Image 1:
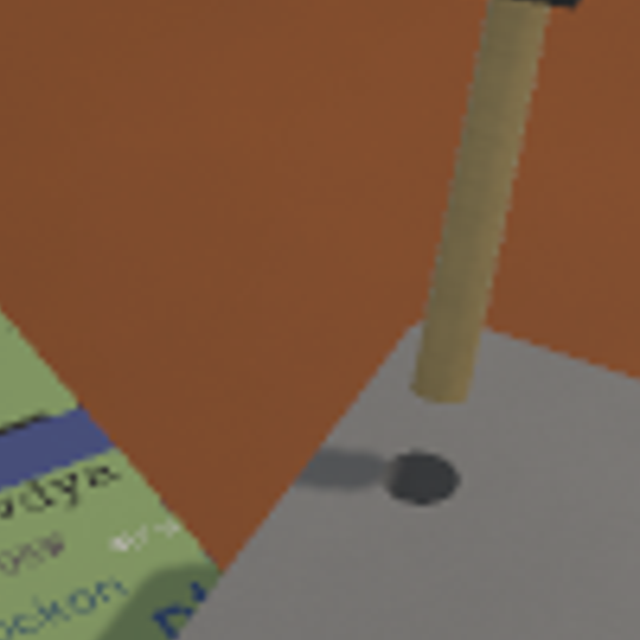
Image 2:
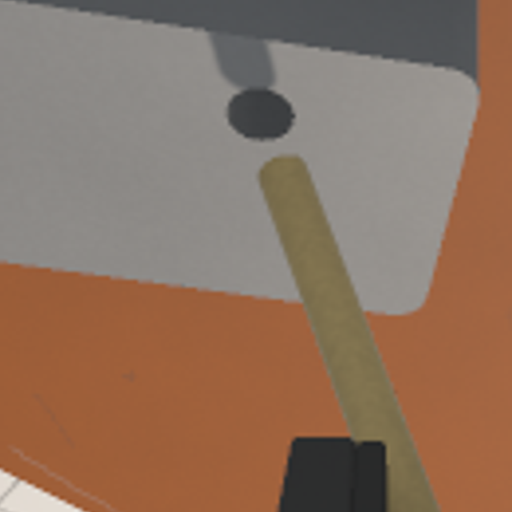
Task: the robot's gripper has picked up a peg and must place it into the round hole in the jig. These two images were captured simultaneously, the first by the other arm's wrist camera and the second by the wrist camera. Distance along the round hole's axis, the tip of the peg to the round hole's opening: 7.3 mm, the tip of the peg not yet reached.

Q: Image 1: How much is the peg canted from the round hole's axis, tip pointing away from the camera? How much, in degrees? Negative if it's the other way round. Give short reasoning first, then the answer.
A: If it were straight, the peg would be seen about 49° from end-on
It's seen about 67° from end-on
Its back end leans 67 - 49 = 18° away from the camera, so its tip points toward the camera
Final answer: -18
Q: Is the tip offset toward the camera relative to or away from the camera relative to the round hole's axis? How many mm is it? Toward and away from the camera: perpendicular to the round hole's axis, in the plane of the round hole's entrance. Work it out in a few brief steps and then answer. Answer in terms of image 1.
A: Image 1: tip at x=439, y=391, round hole at x=419, y=478
Image 2: tip at x=282, y=173, round hole at x=260, y=114
Let g be the gap along the axis, d the offset away from image 1's camera, and s the offset to the right in image 1
s ≈ 1.1 mm
In image 1 it looks 7.0 mm out along the axis: 0.75 g + 0.67 d = 7.0
In image 2 it looks 2.5 mm across the axis (right is positive): 0.94 d + 0.35 s = 2.5
Solving: g = 7.3 mm, d = 2.3 mm
Final answer: 2.3 mm away
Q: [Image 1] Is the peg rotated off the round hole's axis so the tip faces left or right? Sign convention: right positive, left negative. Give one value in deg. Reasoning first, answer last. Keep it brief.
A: Tip at x=439, y=391
30 mm back along its center line: x=512, y=37
If it were straight, that would be at x=461, y=87
The difference has a component of 47.3 px right
At about 13.24 px/mm, that's 47.3 / 13.24 = 3.6 mm
Its back end leans asin(3.6 / 30) = 7° that way, so its tip points left
Final answer: -7
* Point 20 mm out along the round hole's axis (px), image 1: x=433, y=285
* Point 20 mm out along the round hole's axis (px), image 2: x=244, y=270
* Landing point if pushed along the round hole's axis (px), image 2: x=287, y=119
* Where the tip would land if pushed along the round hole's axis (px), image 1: x=434, y=460
